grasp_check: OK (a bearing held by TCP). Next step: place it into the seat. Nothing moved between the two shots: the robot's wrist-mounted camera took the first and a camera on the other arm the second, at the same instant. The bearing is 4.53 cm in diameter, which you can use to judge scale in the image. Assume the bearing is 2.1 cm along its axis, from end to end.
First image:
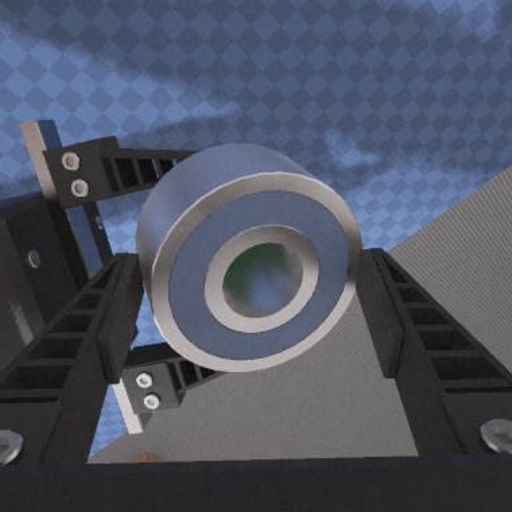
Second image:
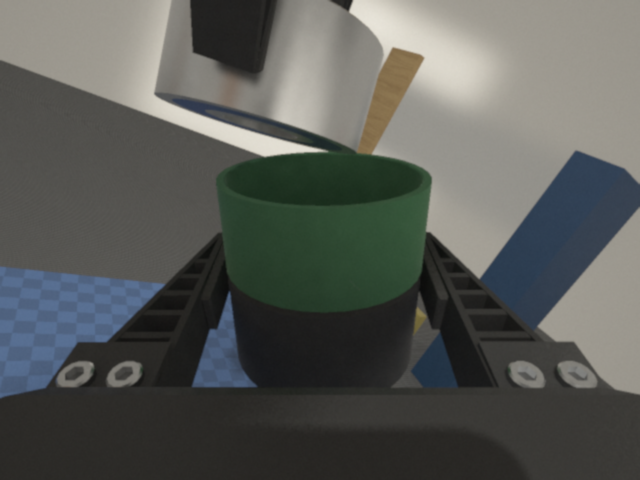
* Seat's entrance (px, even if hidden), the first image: (247, 280)
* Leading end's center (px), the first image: (233, 238)
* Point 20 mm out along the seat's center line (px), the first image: (247, 307)
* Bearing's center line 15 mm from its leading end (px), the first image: (253, 267)
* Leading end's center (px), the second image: (260, 127)
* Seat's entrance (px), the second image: (323, 173)
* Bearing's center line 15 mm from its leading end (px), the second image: (276, 59)
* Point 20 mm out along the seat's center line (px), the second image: (323, 82)
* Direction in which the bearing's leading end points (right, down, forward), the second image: [-0.26, 0.95, 0.16]
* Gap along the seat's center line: 10.7 mm
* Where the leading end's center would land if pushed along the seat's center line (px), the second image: (264, 173)
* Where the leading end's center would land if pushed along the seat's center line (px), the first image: (234, 228)

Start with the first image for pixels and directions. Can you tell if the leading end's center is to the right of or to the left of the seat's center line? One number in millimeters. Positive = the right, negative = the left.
-4.1

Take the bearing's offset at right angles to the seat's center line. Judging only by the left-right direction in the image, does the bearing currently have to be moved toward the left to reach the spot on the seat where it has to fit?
No

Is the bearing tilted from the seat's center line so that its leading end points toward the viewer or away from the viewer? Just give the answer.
Toward

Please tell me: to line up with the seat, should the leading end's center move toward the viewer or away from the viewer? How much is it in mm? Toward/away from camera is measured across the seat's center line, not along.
13.7 mm away

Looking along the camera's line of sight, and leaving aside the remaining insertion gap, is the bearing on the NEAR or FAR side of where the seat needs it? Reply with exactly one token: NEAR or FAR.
NEAR
